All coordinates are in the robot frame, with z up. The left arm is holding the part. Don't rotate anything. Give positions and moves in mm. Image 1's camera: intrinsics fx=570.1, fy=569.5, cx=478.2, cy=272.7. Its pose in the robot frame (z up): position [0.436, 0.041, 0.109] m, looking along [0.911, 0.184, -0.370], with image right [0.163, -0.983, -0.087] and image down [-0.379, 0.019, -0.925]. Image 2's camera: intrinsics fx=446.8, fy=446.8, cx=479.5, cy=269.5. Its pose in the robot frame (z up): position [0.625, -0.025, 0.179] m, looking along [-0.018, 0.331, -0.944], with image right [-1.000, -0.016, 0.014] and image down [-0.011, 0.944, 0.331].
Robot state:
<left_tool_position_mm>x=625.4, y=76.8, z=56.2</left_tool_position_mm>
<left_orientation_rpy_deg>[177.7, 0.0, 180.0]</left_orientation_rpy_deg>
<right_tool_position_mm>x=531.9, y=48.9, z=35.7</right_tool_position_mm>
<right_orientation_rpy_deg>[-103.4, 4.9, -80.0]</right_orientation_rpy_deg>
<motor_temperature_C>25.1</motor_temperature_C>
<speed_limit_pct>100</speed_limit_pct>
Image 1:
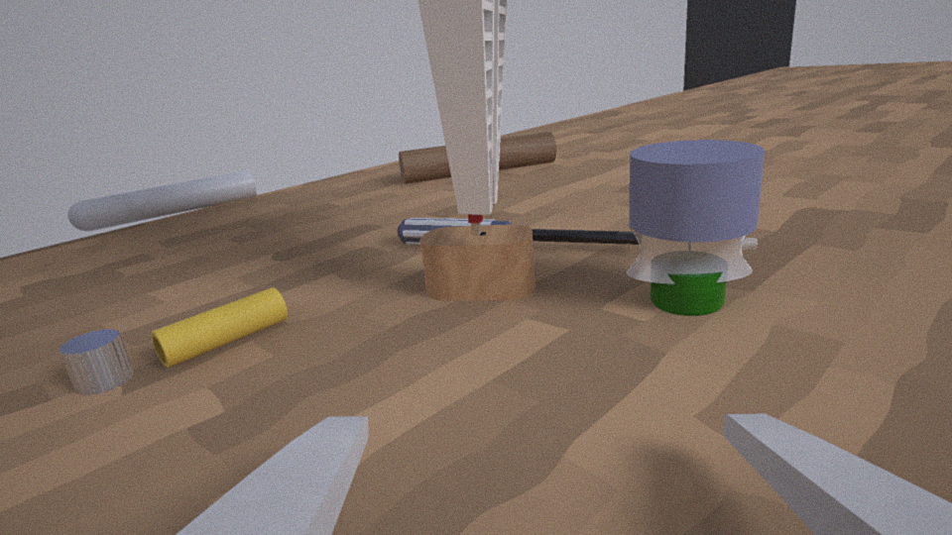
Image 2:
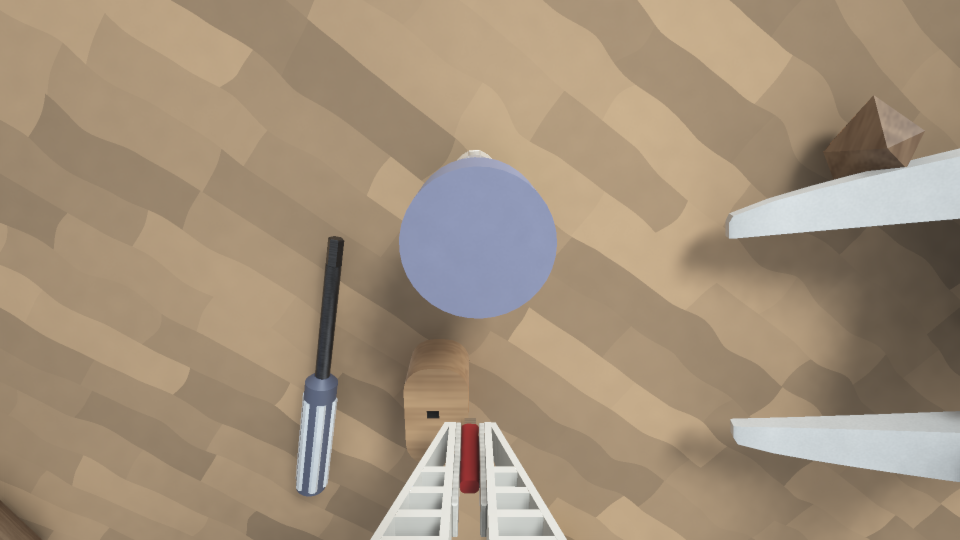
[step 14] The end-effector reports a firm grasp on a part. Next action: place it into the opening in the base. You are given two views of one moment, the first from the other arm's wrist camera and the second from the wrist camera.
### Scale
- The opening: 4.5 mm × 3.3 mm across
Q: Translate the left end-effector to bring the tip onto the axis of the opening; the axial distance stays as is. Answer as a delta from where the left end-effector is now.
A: x=13.6, y=0.6, z=0.0

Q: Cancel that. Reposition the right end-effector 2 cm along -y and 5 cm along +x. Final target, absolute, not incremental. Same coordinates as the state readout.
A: x=581.9, y=28.9, z=35.7
